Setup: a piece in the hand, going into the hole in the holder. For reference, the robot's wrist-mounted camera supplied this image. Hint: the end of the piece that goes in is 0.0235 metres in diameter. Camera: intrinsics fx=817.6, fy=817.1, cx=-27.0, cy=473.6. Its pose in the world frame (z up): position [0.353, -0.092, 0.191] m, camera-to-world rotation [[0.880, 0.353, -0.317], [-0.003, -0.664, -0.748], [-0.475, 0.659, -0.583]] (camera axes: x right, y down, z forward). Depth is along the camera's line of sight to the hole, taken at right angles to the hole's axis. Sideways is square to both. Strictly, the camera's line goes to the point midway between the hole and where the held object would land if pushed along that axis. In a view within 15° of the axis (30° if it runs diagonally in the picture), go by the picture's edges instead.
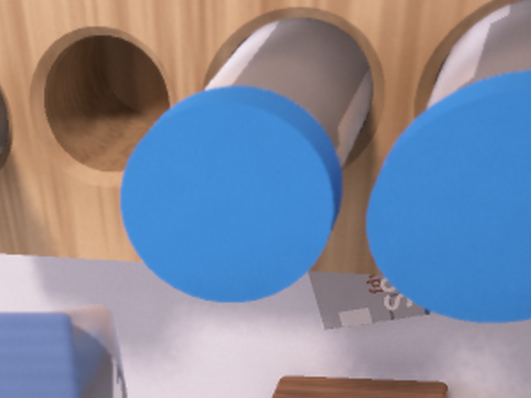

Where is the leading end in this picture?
(99, 321)

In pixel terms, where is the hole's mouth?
(100, 111)

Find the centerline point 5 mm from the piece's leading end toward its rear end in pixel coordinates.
(88, 335)

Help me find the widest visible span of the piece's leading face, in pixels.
36

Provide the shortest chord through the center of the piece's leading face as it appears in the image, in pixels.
31

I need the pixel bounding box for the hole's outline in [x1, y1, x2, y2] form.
[39, 39, 165, 176]

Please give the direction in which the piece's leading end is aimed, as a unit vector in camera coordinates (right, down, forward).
[0.44, -0.59, 0.68]

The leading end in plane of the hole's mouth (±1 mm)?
No

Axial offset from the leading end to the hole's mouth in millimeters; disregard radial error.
34.5 mm

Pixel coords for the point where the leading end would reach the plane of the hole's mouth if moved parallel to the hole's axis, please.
(170, 219)

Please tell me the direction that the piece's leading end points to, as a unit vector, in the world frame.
[-0.03, -0.12, -0.99]

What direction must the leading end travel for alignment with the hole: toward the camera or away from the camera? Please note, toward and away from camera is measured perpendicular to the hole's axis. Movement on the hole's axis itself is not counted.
Toward

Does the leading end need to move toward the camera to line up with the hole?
Yes

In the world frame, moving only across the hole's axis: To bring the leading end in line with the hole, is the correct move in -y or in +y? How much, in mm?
16.9 mm +y

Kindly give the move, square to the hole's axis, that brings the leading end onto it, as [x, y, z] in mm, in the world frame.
[-16.1, 16.9, 0.0]

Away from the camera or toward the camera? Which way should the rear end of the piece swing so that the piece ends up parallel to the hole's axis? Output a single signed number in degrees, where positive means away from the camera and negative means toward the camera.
7

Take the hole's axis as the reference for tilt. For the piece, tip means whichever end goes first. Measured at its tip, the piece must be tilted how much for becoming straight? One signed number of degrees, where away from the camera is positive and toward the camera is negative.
-7°

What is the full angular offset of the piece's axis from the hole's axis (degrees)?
7
